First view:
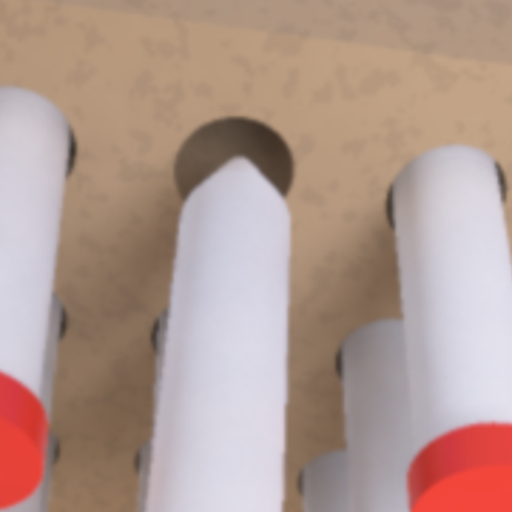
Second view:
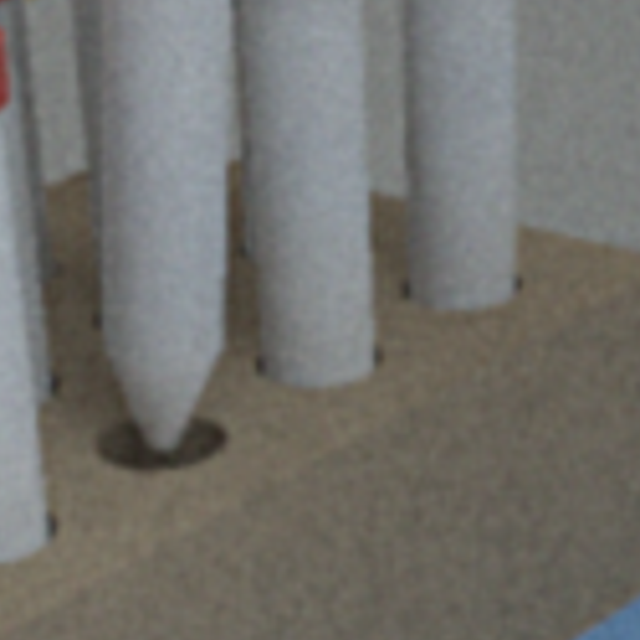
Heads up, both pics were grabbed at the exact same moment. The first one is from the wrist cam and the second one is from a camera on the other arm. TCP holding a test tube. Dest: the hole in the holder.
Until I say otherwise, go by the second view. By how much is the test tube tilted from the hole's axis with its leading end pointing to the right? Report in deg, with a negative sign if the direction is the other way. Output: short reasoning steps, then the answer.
Leading end at [162, 443]
30 mm back along its center line: [164, 182]
If it were straight, that would be at [139, 182]
The difference has a component of 24.8 px to the right
At about 9.24 px/mm, that's 24.8 / 9.24 = 2.7 mm
Its rear end leans asin(2.7 / 30) = 5° that way, so its leading end points to the left
=> -5
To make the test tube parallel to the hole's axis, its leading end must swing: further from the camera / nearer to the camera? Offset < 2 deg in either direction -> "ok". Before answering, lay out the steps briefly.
If it were straight, the test tube would be seen about 66° from end-on
It's seen about 65° from end-on
Its rear end leans 66 - 65 = 1° nearer to the camera, so its leading end points further from the camera
=> ok
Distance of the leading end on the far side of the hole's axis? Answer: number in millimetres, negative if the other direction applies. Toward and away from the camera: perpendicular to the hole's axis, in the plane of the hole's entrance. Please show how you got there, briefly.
The second view: leading end at [162, 443], hole at [161, 442]
The first view: leading end at [239, 169], hole at [233, 172]
Let g be the gap along the axis, d the offset away from the second view's camera, and s the offset to the right in the second view
s ≈ 0.1 mm
In the second view it looks -0.1 mm out along the axis: 0.92 g + 0.4 d = -0.1
In the first view it looks 0.7 mm across the axis (right is positive): -0.8 d - 0.6 s = 0.7
Solving: g = 0.3 mm, d = -1.0 mm
=> -1.0
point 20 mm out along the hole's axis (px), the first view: [232, 280]
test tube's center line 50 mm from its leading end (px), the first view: [219, 443]
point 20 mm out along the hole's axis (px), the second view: [146, 272]
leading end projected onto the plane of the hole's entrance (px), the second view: [162, 445]
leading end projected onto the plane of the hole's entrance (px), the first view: [239, 168]
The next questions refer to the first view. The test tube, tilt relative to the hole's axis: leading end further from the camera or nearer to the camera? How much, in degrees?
further, 5 deg
